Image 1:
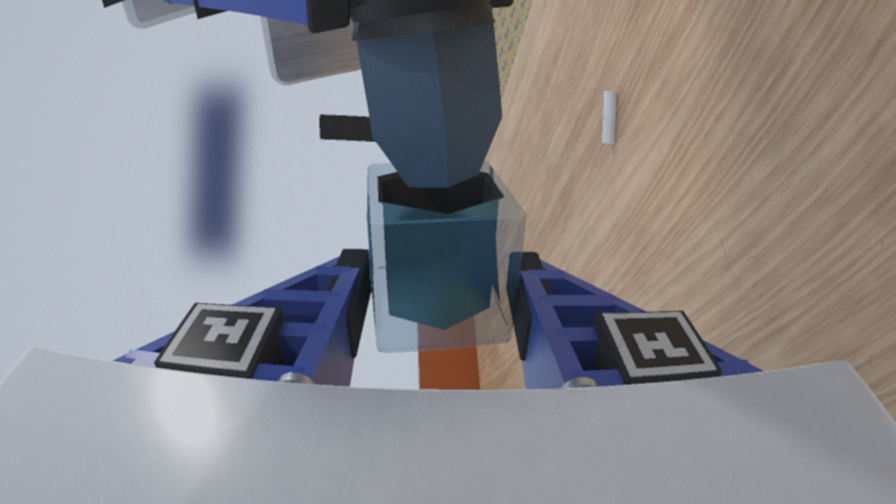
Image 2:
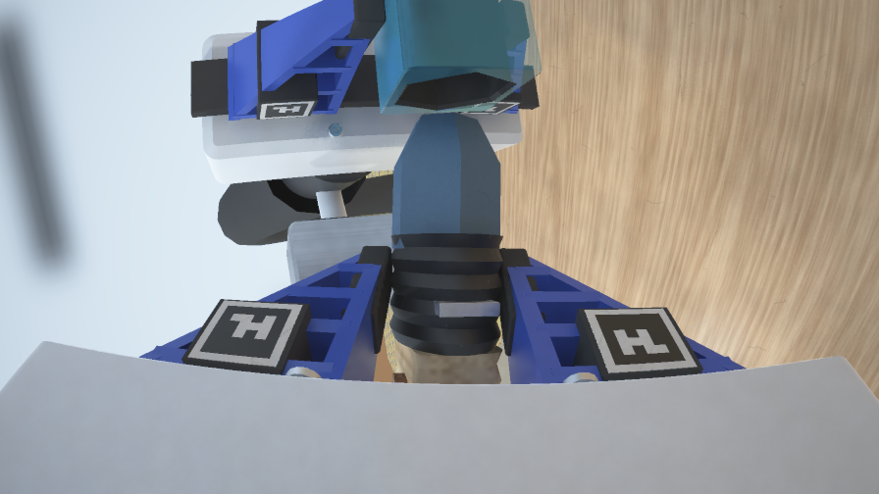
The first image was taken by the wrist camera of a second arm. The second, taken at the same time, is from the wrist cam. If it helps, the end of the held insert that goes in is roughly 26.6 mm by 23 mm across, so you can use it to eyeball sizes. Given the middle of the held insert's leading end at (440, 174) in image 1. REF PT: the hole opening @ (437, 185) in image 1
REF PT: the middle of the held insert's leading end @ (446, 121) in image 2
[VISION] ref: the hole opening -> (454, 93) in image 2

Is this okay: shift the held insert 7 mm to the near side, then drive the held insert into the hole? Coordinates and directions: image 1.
No. That move goes the wrong way. Swing the held insert's tail end 8° right, pivoting on its tip. Roll it 2° clockwise, as seen from its tail end. Move the held insert 7 mm to the far side. Then guide it straight in.
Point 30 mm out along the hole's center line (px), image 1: (440, 42)
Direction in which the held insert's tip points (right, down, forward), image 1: [0.12, 0.86, 0.49]
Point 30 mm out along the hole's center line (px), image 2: (469, 222)
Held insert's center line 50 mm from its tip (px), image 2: (442, 329)
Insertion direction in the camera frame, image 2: [-0.11, -0.99, -0.05]
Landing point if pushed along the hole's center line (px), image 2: (443, 101)
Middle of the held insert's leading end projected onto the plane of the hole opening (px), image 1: (439, 197)

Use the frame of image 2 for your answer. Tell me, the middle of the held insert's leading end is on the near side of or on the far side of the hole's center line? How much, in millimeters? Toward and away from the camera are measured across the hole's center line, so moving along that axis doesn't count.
Far side, 6 mm
